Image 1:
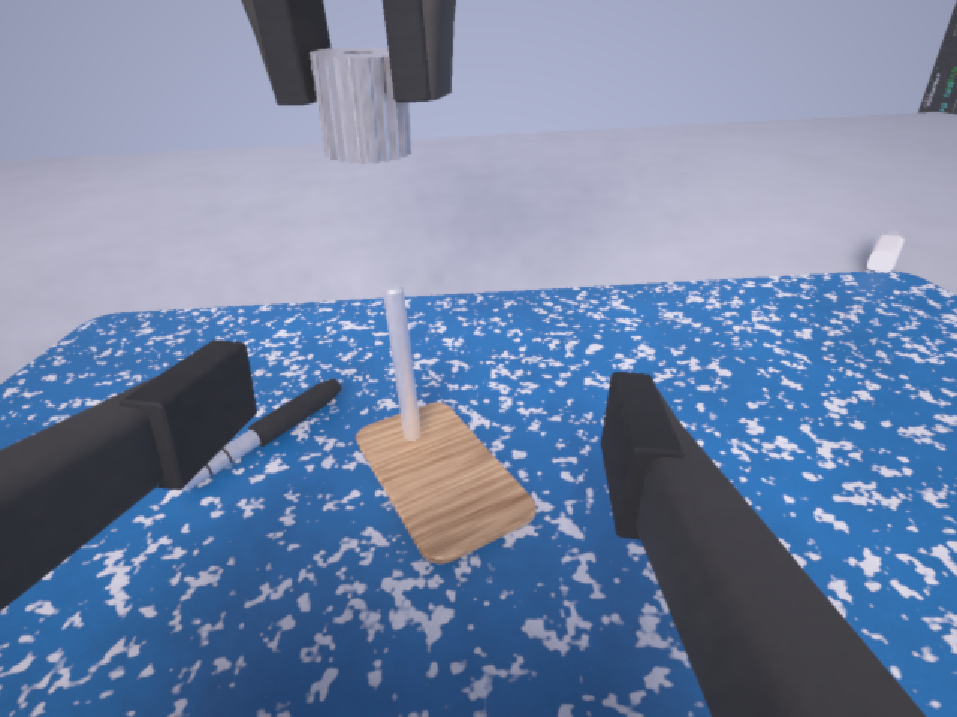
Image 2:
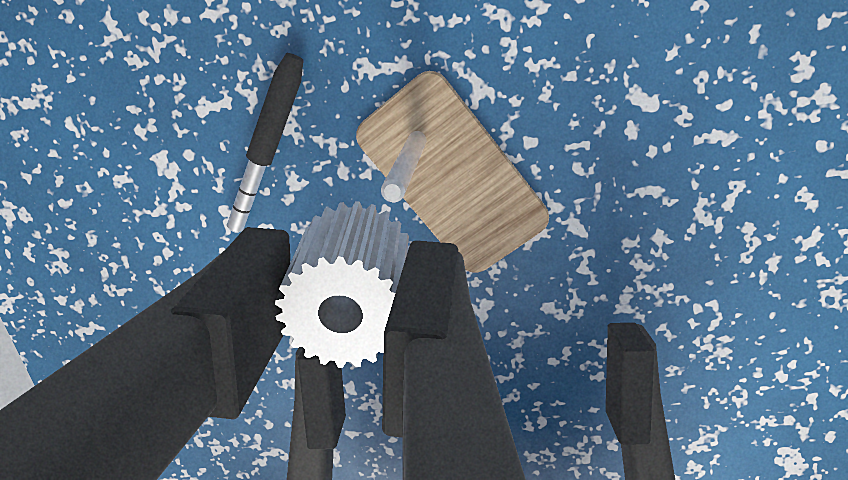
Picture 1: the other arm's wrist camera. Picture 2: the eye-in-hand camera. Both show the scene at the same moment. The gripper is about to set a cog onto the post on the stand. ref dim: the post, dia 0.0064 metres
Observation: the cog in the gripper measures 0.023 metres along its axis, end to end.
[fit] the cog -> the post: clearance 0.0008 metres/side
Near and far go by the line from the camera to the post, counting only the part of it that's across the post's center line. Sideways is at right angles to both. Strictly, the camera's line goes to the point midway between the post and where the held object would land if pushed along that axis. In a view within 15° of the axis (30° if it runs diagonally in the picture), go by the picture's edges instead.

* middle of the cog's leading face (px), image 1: (368, 152)
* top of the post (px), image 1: (392, 287)
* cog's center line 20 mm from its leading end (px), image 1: (360, 68)
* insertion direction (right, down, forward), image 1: [0.04, 0.86, 0.51]
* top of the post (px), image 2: (392, 192)
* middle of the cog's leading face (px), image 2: (356, 252)
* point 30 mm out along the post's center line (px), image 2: (372, 234)
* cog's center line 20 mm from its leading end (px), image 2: (343, 304)
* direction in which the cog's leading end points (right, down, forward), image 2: [0.04, -0.45, 0.89]
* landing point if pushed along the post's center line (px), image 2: (386, 193)
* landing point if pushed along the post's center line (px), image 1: (387, 287)

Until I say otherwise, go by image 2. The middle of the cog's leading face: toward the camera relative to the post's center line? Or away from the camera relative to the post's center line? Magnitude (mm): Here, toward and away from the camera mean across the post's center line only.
away, 1.1 mm

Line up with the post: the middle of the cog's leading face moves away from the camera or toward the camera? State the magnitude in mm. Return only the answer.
toward, 1.1 mm

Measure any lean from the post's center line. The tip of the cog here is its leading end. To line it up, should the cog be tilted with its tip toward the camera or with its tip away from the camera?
Tilt it 2° with its tip away from the camera.

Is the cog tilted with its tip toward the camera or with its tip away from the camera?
It's tilted 2° with its tip toward the camera.

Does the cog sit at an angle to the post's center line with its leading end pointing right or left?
left

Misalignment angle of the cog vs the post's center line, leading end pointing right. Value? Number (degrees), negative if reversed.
-6

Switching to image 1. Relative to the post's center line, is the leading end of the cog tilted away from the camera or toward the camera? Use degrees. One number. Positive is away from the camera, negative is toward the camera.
+6

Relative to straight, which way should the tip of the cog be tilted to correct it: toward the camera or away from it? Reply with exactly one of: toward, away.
toward
